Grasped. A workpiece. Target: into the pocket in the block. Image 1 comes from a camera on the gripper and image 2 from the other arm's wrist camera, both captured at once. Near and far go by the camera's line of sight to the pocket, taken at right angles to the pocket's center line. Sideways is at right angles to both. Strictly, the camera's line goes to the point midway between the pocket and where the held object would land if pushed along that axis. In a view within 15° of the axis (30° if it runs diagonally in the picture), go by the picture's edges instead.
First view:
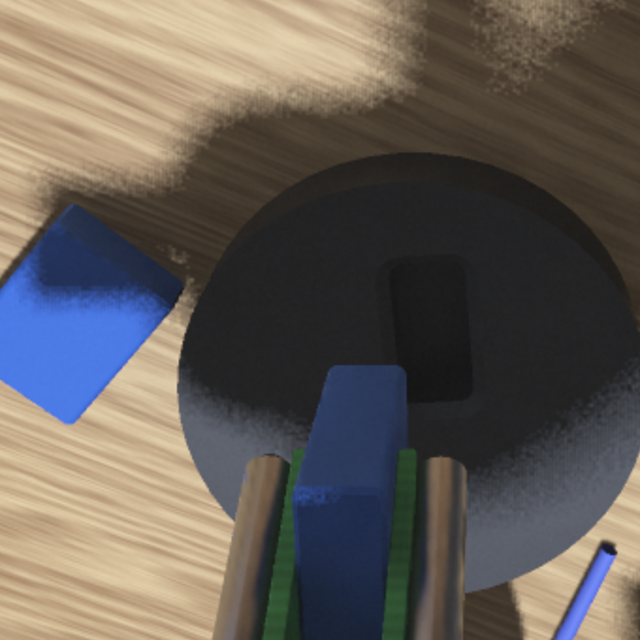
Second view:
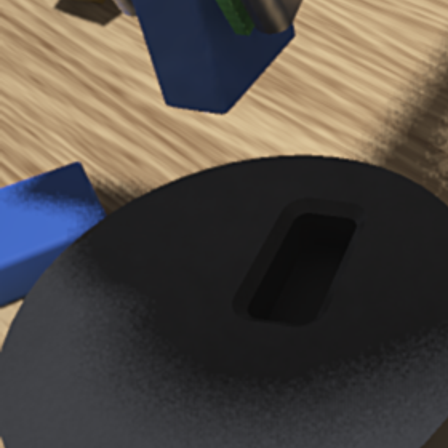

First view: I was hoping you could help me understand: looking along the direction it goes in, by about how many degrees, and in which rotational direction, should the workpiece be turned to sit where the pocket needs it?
4° counterclockwise
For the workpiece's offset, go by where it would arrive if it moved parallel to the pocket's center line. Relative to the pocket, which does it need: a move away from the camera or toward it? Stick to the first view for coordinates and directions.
away
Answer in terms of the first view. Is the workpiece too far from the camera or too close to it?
Too close to the camera, by 2 mm.
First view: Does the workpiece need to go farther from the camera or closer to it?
Farther from the camera, by 2 mm.
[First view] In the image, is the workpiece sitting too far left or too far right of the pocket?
Left
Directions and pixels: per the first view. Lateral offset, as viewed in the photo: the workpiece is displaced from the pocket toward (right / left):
Left
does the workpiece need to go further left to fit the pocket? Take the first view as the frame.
no
